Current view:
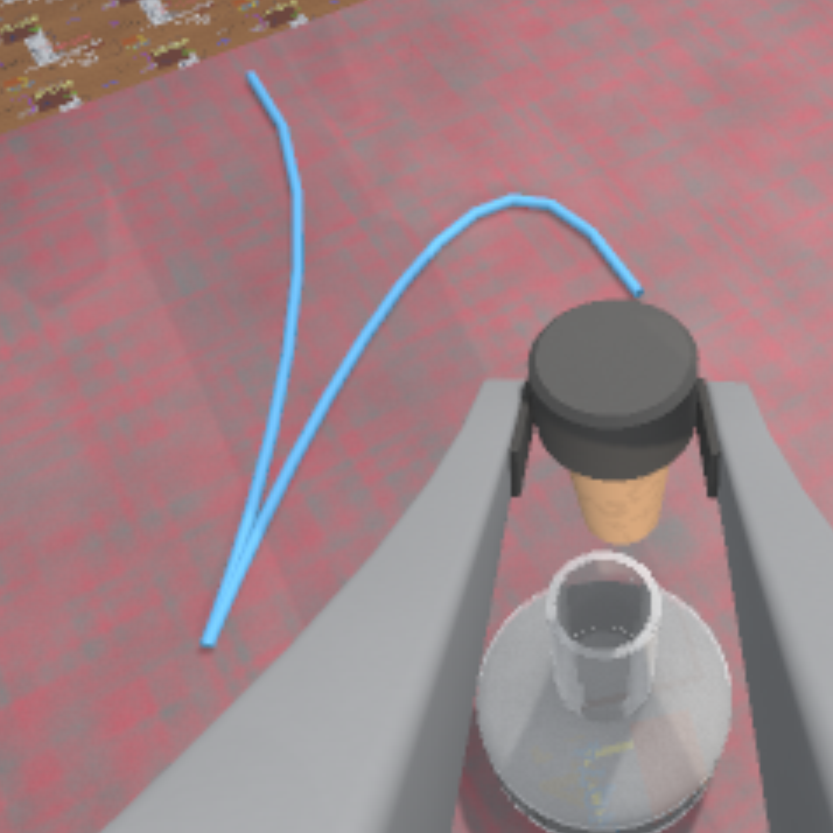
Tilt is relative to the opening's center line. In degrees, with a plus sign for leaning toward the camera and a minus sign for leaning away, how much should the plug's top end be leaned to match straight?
+6°

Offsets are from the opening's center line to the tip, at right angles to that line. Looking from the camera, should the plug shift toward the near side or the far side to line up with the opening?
Near side

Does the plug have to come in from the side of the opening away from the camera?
Yes

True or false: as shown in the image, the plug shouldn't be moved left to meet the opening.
False

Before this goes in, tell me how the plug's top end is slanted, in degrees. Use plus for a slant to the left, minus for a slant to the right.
+2°

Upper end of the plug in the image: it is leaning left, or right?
left

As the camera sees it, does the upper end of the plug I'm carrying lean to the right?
No
